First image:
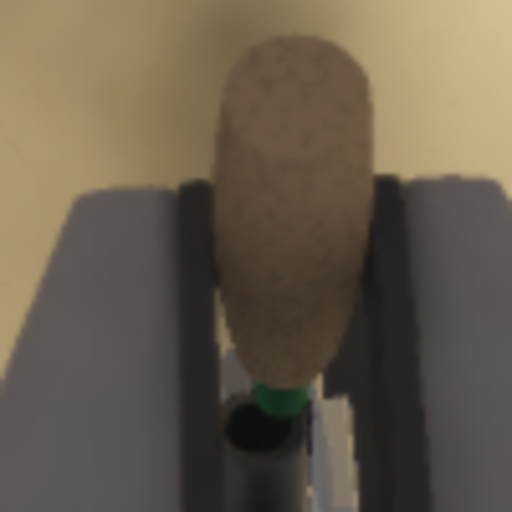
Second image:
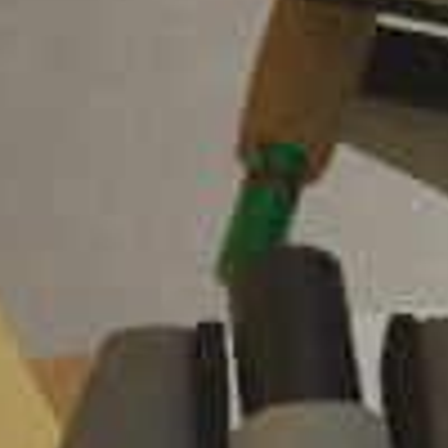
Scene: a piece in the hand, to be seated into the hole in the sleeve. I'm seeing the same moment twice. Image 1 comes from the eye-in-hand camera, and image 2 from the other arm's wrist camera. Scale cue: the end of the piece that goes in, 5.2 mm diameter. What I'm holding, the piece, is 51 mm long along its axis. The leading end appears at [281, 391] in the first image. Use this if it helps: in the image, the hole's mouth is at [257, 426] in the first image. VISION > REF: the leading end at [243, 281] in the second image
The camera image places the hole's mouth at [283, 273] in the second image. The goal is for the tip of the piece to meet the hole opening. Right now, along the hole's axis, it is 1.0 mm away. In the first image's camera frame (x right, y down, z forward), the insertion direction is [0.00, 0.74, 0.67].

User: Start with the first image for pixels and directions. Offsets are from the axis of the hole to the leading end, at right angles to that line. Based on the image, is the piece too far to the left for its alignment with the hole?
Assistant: No
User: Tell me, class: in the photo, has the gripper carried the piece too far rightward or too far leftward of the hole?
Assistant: It has carried it too far rightward.
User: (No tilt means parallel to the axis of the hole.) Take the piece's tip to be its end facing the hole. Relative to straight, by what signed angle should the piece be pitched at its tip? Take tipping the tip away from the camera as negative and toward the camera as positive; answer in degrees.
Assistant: +20°
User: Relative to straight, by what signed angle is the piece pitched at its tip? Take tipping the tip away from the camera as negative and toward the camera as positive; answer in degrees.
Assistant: -20°
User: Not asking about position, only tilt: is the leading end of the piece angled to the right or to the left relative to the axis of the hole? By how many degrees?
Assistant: 0°
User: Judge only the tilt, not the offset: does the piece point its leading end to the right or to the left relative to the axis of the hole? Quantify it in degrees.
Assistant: 0°
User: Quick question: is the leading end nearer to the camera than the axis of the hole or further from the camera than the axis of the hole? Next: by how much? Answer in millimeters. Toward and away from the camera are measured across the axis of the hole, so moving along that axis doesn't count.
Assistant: further, 3.4 mm
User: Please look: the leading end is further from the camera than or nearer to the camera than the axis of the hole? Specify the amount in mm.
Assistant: further, 3.4 mm
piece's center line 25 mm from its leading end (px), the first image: [287, 283]
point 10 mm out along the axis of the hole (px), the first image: [257, 355]
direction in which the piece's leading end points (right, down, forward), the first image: [0.00, 0.46, 0.89]
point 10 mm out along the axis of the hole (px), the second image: [270, 173]
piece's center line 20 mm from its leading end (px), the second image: [298, 100]
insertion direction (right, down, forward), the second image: [0.11, 0.89, -0.44]
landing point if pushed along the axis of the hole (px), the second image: [244, 291]
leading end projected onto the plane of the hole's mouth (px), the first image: [281, 398]
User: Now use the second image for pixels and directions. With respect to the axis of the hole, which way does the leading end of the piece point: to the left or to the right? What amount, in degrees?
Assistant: left, 20°
